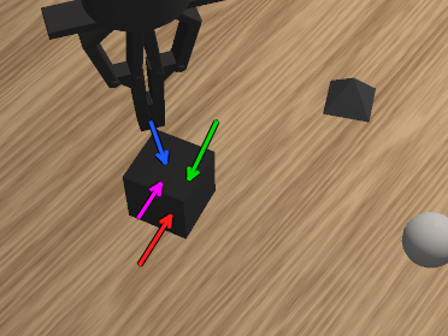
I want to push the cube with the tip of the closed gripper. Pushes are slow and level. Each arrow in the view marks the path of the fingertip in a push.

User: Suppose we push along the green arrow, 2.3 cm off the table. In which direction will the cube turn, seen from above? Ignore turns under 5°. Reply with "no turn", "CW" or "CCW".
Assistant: CW
